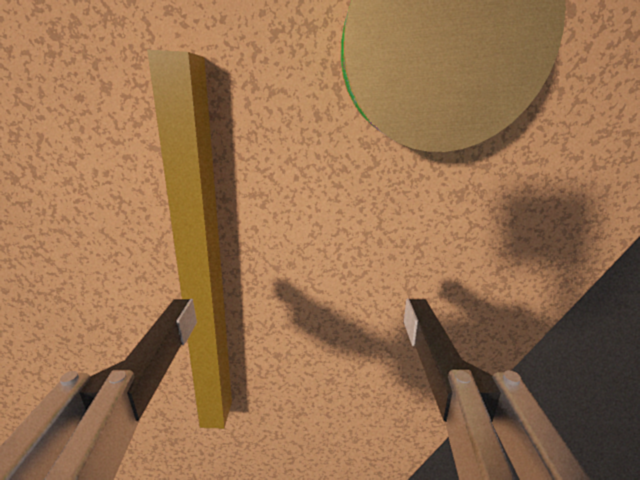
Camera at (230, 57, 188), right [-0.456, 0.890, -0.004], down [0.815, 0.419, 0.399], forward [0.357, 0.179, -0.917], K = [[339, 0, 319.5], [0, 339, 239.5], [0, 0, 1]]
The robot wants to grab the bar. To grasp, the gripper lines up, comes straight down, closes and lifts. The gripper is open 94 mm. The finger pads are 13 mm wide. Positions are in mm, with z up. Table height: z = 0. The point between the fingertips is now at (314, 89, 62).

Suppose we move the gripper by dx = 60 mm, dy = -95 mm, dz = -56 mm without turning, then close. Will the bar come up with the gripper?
No.

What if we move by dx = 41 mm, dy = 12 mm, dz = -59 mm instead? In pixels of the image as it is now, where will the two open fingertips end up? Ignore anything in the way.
(222, 310) and (365, 310)

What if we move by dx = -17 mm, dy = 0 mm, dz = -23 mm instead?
(222, 257) and (413, 257)

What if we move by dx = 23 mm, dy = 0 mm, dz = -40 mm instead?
(205, 300) and (367, 299)

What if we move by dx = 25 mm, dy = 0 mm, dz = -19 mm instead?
(191, 324) and (371, 324)

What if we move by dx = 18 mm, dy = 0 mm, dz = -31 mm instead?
(203, 301) and (374, 300)

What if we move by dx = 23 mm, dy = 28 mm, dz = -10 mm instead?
(239, 354) and (422, 354)

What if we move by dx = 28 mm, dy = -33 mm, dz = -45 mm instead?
(152, 278) and (314, 278)

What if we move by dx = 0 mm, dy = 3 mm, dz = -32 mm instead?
(220, 277) and (395, 277)
